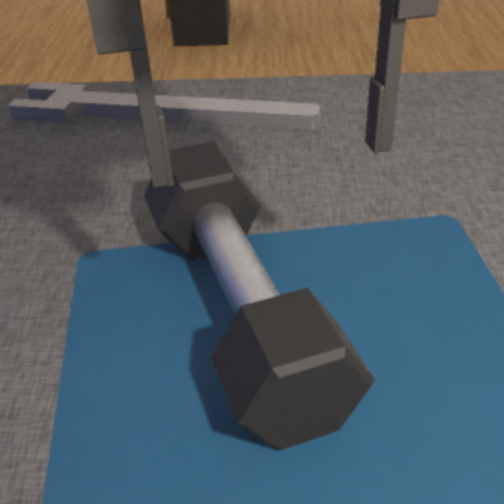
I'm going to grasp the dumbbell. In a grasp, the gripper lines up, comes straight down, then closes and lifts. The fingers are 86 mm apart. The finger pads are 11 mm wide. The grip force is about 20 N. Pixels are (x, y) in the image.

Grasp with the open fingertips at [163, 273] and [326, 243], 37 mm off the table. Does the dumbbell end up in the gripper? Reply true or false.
false
